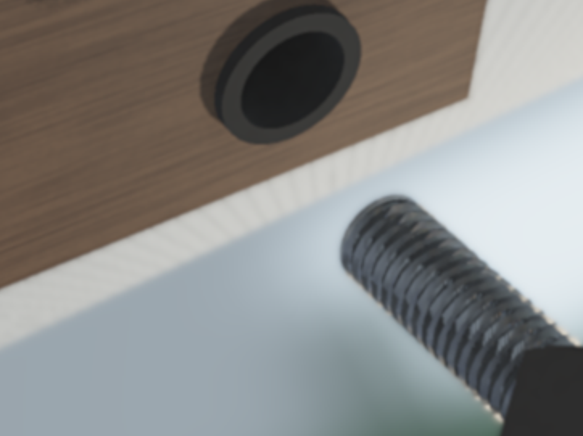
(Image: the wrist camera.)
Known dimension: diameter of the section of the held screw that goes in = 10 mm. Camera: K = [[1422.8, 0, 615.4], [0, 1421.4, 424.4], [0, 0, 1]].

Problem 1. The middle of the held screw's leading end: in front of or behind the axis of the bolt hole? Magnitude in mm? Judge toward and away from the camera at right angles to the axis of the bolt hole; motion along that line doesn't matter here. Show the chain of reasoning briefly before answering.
Tip at (380, 236), bolt hole at (293, 81)
Gap along the axis ≈ 14.5 mm
Pushed straight in, it lands at (294, 137)
Its miss has a component of 43.0 px away from the viewer
Scale that way ≈ 6.34 px/mm
Offset = 43.0 / 6.34 = 6.8 mm
=> 6.8 mm behind
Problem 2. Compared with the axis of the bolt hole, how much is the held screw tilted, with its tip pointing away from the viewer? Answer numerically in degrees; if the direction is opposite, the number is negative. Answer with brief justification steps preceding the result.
If it were straight, the held screw would be seen about 60° from end-on
It's seen about 49° from end-on
Its rear end leans 60 - 49 = 11° toward the viewer, so its tip points away from the viewer
=> 11
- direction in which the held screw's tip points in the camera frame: [-0.65, -0.59, 0.48]
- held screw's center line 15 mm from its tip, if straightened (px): (475, 345)
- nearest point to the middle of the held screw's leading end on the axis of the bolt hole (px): (383, 183)
